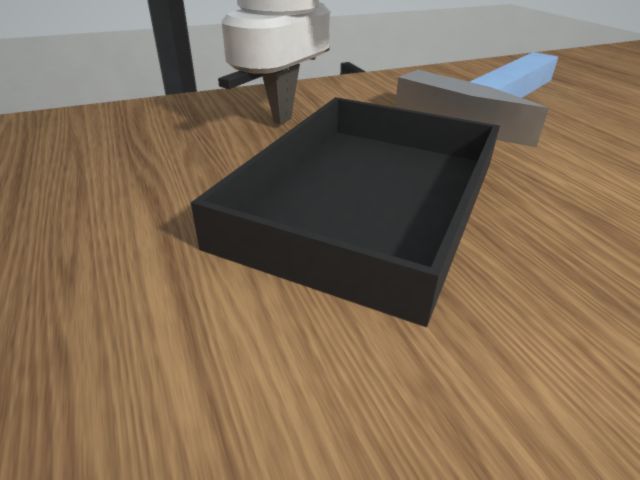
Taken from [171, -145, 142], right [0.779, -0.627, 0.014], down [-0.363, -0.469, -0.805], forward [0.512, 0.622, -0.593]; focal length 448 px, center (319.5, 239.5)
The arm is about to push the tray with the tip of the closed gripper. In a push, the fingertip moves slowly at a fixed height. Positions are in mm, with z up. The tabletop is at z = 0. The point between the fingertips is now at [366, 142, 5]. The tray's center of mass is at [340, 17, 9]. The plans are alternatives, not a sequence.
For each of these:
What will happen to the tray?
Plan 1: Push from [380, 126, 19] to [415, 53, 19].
It slides, and turns clockwise by about 25° (seen from above).
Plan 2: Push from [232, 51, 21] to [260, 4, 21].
It slides, and turns counterclockwise by about 15° (seen from above).
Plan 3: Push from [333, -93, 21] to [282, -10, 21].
It slides, and turns clockwise by about 30° (seen from above).
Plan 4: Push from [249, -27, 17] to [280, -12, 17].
It slides along with almost no turn.
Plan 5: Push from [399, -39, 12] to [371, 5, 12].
It slides, and turns counterclockwise by about 5° (seen from above).
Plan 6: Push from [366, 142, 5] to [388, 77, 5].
It slides, and turns clockwise by about 15° (seen from above).
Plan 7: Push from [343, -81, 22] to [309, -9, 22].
It slides, and turns clockwise by about 20° (seen from above).
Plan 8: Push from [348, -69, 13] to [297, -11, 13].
It slides, and turns clockwise by about 30° (seen from above).
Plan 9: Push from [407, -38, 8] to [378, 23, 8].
It slides, and turns counterclockwise by about 20° (seen from above).
